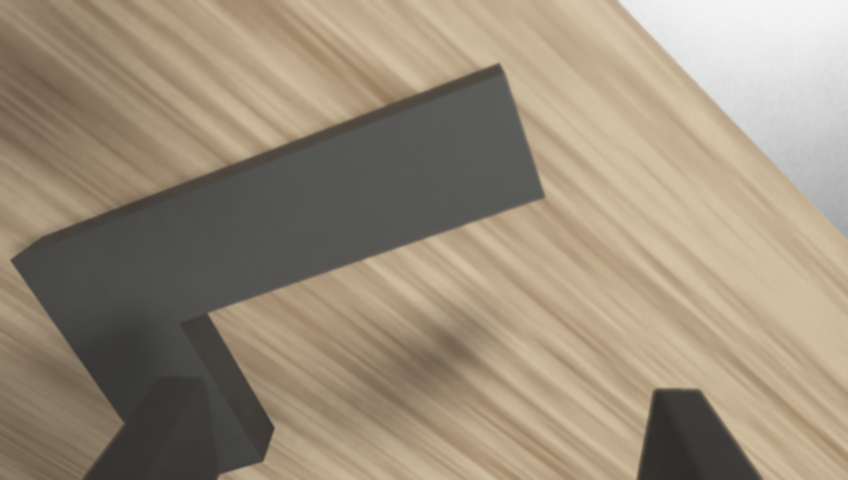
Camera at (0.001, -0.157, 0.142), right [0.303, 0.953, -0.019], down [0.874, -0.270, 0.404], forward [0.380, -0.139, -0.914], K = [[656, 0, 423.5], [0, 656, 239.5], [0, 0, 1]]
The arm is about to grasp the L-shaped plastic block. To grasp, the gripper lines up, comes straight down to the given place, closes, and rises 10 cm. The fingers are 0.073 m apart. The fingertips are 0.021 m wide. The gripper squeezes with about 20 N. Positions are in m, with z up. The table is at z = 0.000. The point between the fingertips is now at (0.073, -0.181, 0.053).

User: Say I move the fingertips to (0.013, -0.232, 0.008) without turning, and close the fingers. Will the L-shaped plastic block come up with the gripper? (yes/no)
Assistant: no
